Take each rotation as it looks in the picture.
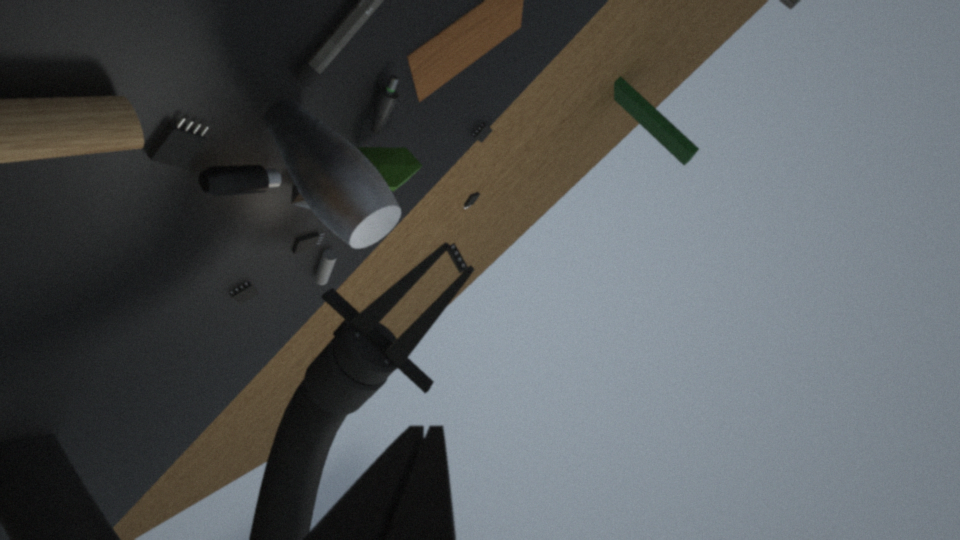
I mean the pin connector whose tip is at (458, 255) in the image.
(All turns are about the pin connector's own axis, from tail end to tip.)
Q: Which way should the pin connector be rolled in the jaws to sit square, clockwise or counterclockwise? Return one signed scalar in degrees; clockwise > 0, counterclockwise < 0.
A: -17
